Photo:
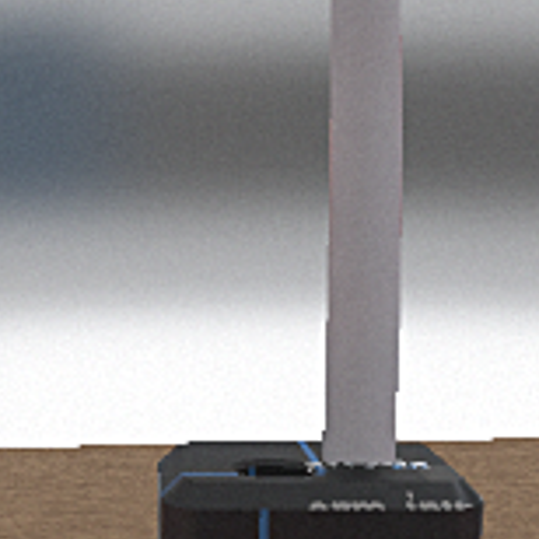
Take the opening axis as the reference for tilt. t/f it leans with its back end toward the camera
false
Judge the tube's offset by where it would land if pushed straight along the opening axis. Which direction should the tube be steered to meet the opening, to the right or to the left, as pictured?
It should be steered to the left.
